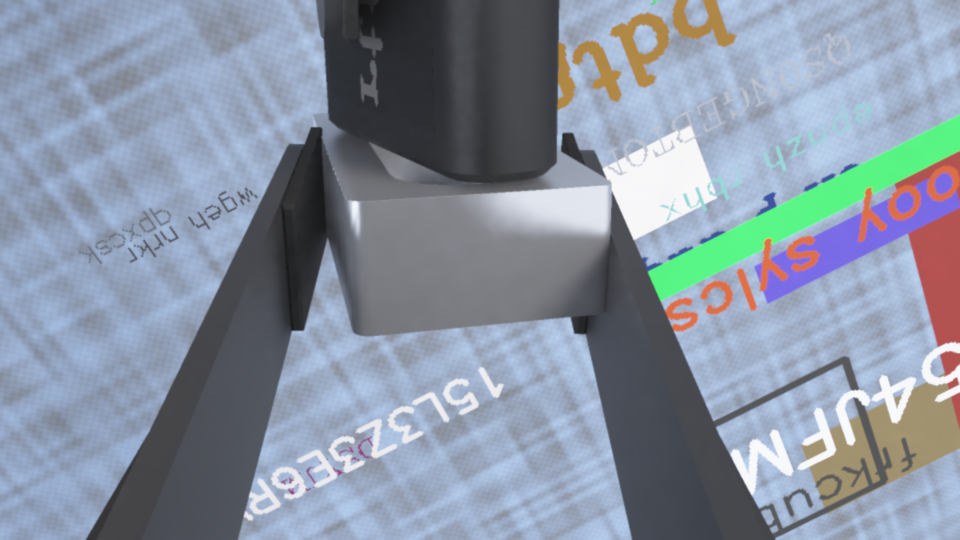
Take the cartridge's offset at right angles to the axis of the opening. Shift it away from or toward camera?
Away
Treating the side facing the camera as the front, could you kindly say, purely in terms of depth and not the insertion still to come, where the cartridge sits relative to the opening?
In front of it
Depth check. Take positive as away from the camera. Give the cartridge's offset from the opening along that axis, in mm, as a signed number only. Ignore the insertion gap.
-6.7
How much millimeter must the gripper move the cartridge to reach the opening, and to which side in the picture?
1.2 mm to the right
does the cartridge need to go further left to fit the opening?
no
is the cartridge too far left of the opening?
yes
